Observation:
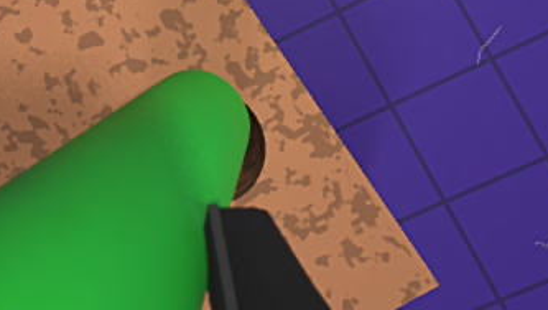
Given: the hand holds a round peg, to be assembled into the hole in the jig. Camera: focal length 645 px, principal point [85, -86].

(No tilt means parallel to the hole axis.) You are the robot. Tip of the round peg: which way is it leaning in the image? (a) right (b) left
a
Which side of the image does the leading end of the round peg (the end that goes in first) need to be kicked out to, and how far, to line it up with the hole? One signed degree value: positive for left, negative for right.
8°
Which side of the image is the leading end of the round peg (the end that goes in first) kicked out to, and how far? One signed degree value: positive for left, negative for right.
-8°
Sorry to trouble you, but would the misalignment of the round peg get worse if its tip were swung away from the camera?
Yes
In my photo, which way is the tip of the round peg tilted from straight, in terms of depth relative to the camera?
Away from the camera
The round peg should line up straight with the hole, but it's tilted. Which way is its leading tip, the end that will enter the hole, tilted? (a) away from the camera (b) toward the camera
a
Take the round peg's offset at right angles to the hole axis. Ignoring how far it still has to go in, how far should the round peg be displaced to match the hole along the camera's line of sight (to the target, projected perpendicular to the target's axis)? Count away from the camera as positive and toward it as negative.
+5.1 mm
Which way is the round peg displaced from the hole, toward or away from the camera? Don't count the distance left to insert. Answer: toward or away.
toward
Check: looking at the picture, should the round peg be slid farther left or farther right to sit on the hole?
Farther right
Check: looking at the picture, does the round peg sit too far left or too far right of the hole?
Too far left
